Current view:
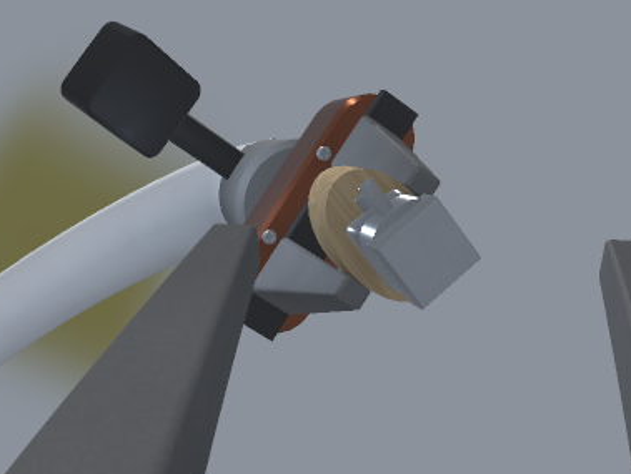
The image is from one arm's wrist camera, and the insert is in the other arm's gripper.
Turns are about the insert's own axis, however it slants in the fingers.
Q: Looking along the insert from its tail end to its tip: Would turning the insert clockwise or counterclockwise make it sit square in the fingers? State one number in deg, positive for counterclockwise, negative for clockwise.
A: -18
